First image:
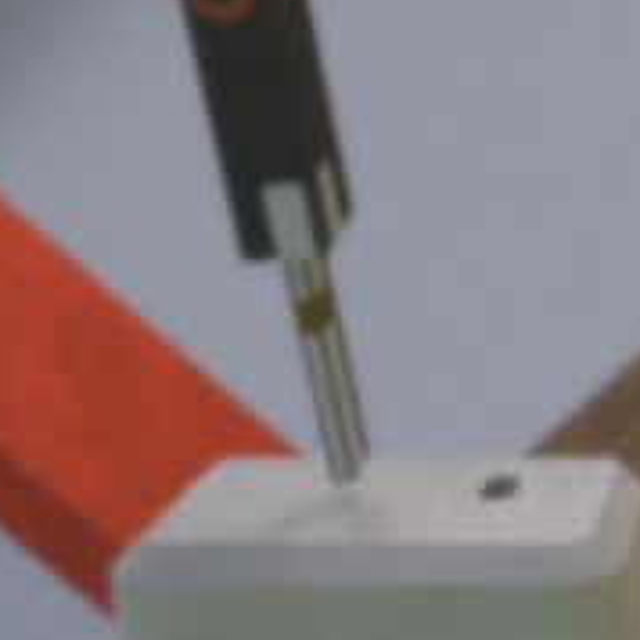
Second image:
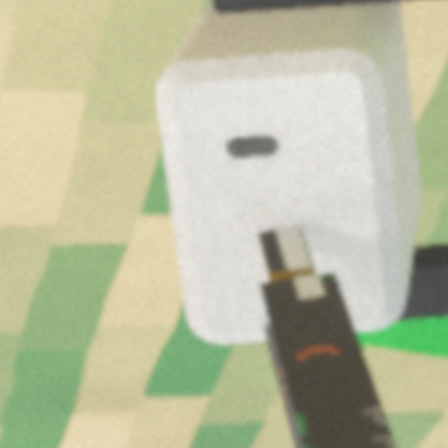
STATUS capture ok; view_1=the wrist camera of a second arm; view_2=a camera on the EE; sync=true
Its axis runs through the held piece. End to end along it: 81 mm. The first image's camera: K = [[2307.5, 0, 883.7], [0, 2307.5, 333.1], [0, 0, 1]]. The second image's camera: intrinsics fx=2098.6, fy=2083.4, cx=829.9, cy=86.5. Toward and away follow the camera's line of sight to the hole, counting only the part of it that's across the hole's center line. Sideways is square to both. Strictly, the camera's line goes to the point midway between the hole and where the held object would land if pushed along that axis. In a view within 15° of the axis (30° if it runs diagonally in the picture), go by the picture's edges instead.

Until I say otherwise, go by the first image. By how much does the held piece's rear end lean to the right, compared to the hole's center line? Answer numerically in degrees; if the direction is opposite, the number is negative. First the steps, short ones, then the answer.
Tip at (351, 467)
20 mm back along its center line: (280, 150)
If it were straight, that would be at (333, 129)
The difference has a component of 51.2 px to the left
At about 18.36 px/mm, that's 51.2 / 18.36 = 2.8 mm
Its rear end leans asin(2.8 / 20) = 8° that way, so its tip points to the right
Answer: -8

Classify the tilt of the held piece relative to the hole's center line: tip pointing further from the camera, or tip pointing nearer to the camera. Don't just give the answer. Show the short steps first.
If it were straight, the held piece would be seen about 74° from end-on
It's seen about 64° from end-on
Its rear end leans 74 - 64 = 10° nearer to the camera, so its tip points further from the camera
Answer: further

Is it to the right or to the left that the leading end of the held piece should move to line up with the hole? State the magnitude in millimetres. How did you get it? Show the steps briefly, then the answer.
Tip at (351, 467), hole at (499, 487)
Gap along the axis ≈ 1.8 mm
Pushed straight in, it lands at (352, 496)
Its miss has a component of 147.5 px to the left
Scale that way ≈ 17.18 px/mm
Offset = 147.5 / 17.18 = 8.6 mm
Answer: right, 8.6 mm

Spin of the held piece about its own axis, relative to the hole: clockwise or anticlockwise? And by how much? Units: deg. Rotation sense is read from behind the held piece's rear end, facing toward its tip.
clockwise, 1 degree
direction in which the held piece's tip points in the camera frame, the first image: [0.10, 0.90, 0.43]
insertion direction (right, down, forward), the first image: [0.00, 0.97, 0.22]
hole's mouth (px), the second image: (252, 146)
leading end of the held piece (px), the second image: (279, 235)
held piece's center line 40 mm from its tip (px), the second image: (341, 439)
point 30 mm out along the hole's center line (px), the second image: (205, 255)
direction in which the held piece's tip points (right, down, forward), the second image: [-0.35, -0.33, 0.88]
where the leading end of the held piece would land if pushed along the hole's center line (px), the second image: (281, 229)
